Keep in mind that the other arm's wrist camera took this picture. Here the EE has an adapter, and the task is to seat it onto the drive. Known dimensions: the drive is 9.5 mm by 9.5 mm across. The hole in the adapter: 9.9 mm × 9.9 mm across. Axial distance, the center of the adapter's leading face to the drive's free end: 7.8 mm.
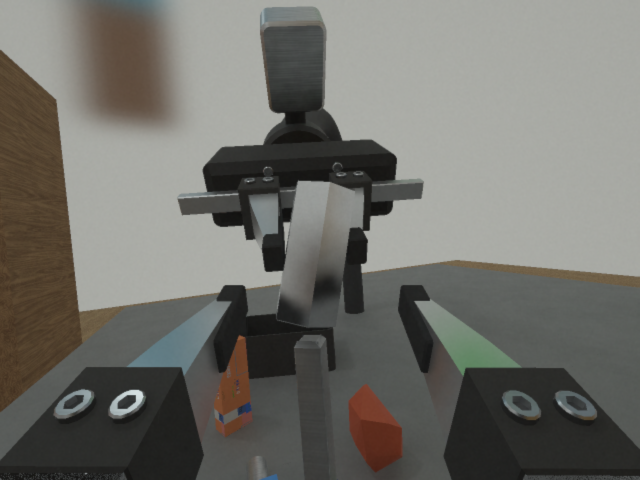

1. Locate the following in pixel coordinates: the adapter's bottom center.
(304, 320)

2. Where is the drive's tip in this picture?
(310, 337)

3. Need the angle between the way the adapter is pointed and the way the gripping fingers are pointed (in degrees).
59.3

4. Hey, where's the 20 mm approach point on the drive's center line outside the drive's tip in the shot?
(305, 281)

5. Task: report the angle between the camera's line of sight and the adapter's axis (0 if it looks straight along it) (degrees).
78.9

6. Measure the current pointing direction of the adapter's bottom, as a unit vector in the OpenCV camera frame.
[-0.15, 0.99, -0.07]

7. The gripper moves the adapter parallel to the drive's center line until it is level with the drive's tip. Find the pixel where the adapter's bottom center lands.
(306, 342)

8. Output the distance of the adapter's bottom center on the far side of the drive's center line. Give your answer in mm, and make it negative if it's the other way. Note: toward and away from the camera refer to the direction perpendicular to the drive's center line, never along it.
-4

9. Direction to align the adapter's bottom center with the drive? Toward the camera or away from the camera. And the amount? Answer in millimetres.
4 mm away

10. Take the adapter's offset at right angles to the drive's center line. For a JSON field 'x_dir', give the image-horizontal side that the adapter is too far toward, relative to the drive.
left

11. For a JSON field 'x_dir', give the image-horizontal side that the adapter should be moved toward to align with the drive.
right

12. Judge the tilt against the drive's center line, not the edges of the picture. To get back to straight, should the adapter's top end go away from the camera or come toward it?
Toward

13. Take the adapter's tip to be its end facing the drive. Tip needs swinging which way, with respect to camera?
Away from the camera.

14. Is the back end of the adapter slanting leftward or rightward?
It slants rightward.

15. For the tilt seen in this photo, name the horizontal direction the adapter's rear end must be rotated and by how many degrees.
Left, 13.2°

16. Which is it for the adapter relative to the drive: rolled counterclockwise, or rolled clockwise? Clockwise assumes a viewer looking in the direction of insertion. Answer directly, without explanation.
clockwise
